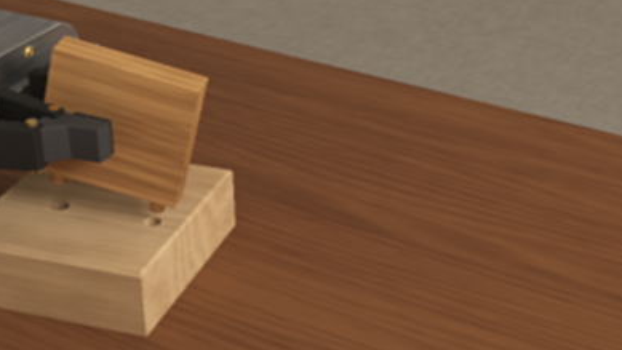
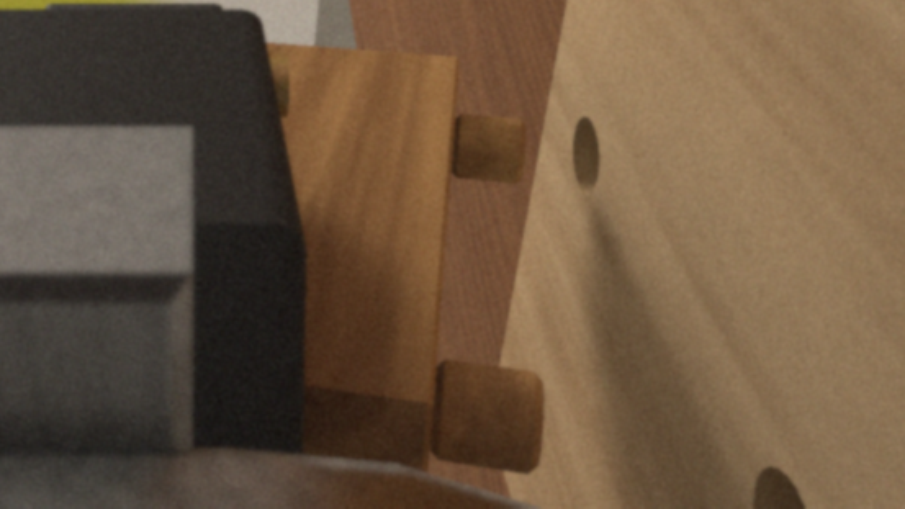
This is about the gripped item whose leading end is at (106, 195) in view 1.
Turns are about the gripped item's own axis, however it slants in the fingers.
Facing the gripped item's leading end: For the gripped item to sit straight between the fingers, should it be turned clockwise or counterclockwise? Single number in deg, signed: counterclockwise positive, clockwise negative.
17.5
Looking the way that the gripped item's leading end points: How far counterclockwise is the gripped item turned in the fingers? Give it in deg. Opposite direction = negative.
17.5
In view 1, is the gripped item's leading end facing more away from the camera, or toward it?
away
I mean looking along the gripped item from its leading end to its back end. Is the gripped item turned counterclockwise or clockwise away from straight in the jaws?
clockwise
